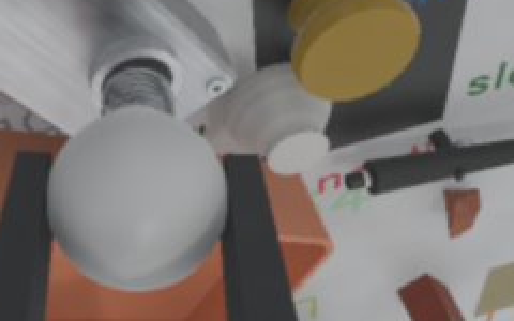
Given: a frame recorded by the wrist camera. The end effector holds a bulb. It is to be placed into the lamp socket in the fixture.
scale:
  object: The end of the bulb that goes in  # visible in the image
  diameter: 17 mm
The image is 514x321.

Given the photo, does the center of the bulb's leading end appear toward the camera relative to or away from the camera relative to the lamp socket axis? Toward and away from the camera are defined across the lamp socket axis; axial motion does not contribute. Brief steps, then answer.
Leading end at [138, 98], lamp socket at [137, 84]
Gap along the axis ≈ 8.3 mm
Pushed straight in, it lands at [130, 74]
Its miss has a component of 12.1 px toward the camera
Scale that way ≈ 2.95 px/mm
Offset = 12.1 / 2.95 = 4.1 mm
Final answer: toward
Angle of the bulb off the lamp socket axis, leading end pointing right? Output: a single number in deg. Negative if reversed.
+9
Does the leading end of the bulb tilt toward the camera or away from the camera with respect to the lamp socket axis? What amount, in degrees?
away, 18°
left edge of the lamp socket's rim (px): [101, 95]
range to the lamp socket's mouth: 19.4 cm
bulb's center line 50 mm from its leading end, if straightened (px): [196, 283]
